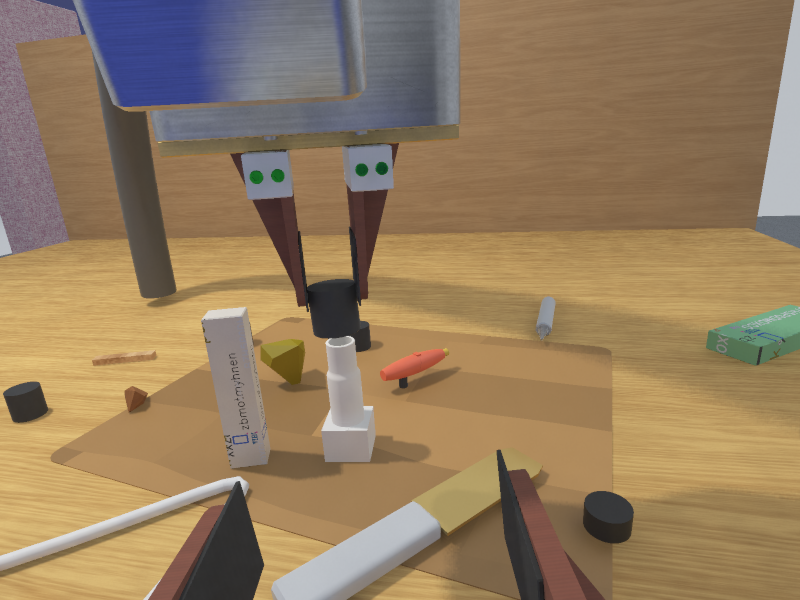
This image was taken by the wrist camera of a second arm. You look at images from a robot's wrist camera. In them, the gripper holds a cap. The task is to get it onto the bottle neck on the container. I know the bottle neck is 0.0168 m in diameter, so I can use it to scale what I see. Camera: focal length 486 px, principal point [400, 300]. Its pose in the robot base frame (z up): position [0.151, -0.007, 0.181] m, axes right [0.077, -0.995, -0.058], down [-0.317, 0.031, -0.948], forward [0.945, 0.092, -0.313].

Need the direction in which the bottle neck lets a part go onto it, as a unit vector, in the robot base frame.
[0.00, 0.00, -1.00]

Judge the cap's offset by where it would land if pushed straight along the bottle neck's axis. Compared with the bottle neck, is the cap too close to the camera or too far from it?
Too close

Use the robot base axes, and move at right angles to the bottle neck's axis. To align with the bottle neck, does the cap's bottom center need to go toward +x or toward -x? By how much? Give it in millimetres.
45.0 mm +x

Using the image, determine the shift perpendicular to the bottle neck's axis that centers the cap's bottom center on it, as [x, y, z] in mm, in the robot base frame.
[45.0, 9.9, 0.0]

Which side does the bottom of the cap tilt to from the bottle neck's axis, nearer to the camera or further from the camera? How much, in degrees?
2 degrees nearer

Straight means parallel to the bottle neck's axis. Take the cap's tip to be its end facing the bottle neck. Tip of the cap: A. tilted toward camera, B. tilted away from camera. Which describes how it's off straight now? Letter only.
A

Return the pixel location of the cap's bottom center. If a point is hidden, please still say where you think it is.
[337, 330]

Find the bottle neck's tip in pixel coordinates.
[340, 341]

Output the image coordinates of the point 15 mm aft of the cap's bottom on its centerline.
[332, 300]

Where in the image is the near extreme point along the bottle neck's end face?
[340, 346]

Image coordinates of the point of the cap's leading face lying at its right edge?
[360, 326]

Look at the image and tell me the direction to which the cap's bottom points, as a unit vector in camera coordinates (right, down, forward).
[0.10, 0.96, 0.28]

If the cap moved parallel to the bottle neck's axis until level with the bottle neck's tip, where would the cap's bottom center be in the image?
[342, 377]
